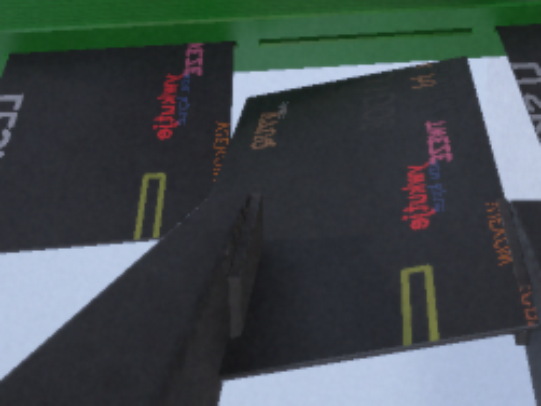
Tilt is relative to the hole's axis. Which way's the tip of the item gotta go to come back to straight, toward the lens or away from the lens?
Toward
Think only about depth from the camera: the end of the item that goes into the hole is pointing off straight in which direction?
Away from the camera
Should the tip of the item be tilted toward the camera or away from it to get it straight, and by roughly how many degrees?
Toward the camera, 23°
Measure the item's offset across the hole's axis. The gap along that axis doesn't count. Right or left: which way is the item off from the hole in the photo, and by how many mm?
Left, 4.5 mm
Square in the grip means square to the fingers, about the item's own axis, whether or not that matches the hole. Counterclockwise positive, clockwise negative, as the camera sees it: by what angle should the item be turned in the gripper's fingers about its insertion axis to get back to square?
-12°
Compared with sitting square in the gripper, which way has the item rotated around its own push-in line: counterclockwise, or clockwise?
It has rotated counterclockwise, by 12 degrees.
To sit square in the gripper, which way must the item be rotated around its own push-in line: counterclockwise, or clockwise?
It must be rotated clockwise, by 12 degrees.
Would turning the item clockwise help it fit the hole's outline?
Yes.
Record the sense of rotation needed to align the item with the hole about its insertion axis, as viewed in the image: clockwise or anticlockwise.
clockwise
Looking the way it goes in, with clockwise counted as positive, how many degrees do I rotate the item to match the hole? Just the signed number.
+13
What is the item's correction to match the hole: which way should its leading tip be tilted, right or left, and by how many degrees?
Left, 5 degrees
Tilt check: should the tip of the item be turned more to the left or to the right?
left
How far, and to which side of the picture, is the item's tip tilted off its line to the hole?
5° to the right
